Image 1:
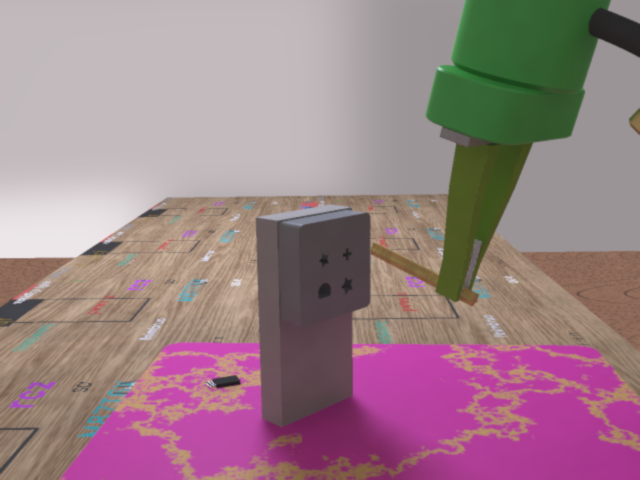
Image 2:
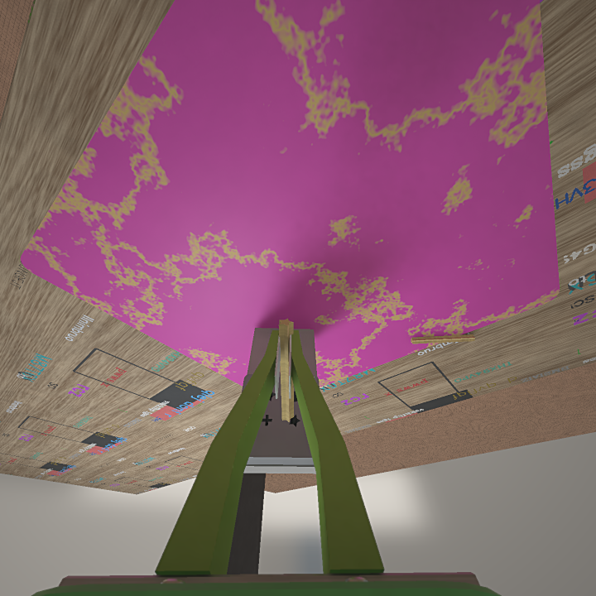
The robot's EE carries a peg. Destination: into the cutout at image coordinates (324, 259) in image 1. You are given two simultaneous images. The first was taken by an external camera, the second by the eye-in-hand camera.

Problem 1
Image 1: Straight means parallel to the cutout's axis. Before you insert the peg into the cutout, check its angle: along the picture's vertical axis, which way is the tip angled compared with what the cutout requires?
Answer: Up
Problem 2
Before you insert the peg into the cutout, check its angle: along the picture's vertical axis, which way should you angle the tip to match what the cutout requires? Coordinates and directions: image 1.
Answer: Down
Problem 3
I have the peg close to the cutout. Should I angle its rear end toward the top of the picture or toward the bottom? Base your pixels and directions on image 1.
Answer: Top
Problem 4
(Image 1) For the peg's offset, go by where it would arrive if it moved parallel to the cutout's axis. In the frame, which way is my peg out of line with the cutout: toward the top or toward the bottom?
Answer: top
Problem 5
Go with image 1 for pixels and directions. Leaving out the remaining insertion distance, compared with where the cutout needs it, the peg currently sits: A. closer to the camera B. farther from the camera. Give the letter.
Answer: B
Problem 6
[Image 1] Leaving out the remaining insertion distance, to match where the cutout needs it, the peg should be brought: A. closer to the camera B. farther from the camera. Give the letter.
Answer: A
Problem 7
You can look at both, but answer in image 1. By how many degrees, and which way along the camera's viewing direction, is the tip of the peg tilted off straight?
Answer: 7° toward the camera
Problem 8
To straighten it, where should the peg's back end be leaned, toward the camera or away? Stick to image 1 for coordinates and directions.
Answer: It should be leaned toward the camera.
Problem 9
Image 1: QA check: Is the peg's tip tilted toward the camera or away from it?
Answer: The tip is tilted 7° toward the camera.
